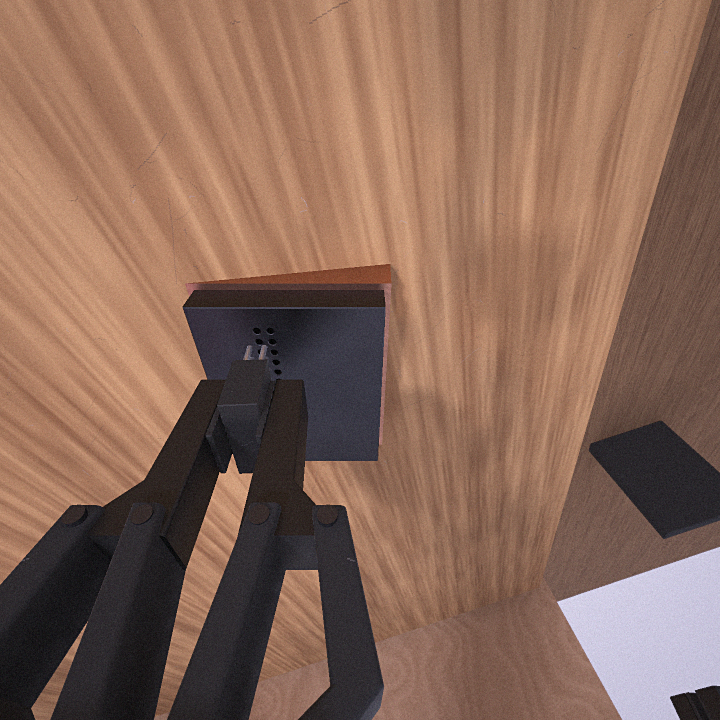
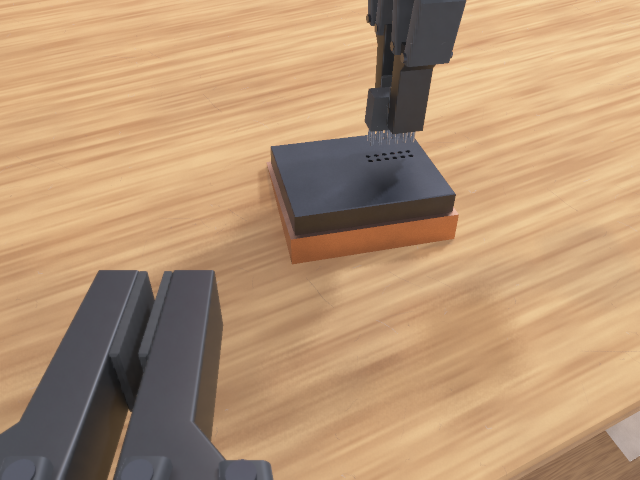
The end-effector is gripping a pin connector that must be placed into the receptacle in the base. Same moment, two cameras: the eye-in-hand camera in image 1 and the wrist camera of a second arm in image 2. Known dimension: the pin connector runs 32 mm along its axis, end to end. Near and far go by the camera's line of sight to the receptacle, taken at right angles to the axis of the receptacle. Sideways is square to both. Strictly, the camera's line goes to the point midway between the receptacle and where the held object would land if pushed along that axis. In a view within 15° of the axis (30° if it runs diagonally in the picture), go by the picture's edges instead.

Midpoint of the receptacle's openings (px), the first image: (268, 357)
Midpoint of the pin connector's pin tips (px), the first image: (262, 375)
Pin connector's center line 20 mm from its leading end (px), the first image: (253, 413)
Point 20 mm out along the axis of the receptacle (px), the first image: (258, 393)
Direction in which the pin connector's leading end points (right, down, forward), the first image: [-0.06, -0.60, 0.79]
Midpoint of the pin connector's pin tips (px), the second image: (390, 140)
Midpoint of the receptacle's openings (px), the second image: (389, 155)
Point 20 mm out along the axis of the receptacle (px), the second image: (392, 126)
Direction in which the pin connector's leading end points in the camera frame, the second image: [-0.05, 0.73, 0.68]
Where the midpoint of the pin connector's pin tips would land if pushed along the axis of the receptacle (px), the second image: (389, 155)
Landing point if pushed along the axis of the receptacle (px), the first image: (268, 358)

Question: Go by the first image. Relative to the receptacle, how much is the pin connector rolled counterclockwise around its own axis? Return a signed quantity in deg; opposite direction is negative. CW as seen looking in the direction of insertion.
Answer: 0.0

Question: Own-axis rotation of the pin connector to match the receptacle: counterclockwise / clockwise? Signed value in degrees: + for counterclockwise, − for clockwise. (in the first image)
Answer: 0.0

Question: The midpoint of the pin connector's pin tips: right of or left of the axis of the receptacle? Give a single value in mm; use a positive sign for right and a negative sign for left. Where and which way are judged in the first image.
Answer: 0

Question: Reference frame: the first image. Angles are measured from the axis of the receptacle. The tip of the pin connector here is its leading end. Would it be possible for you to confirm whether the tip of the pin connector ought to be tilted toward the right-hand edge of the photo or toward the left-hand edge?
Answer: It ought to be tilted toward the right-hand edge.

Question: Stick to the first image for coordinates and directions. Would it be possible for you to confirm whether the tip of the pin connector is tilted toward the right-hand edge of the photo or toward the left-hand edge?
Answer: It is tilted toward the left-hand edge.

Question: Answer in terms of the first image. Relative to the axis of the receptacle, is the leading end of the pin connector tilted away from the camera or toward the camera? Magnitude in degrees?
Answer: Away, 3.0 deg
